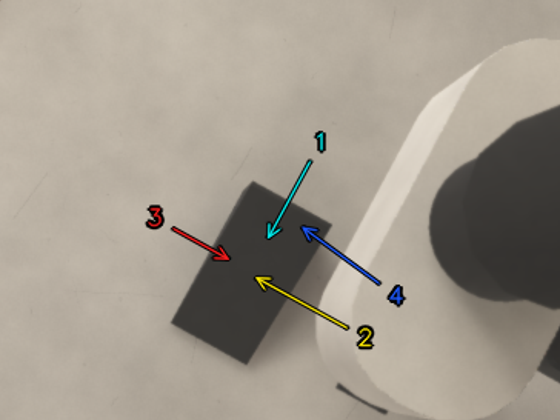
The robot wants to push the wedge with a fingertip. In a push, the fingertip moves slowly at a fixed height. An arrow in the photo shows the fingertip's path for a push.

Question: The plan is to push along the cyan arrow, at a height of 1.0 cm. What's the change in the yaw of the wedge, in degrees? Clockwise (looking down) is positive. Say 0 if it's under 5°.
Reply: 0
